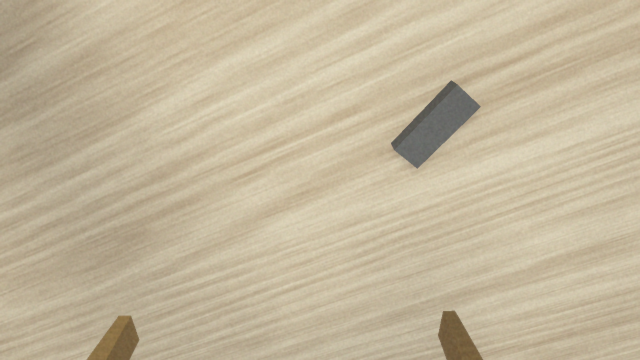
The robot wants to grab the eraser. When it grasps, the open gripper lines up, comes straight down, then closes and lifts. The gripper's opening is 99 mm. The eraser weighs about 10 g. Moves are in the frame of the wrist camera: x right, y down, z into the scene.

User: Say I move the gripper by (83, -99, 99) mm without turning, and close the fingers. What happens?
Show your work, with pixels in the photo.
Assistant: Open fingertips: (358, 94) and (524, 93)
Their height above the table: 8 mm
Way in: clear.
The fingers overlap it by 4 mm from their tips.
They meet a corner or a slope.
That's too steep for friction to hold.
Answer: It slips out as the fingers close.
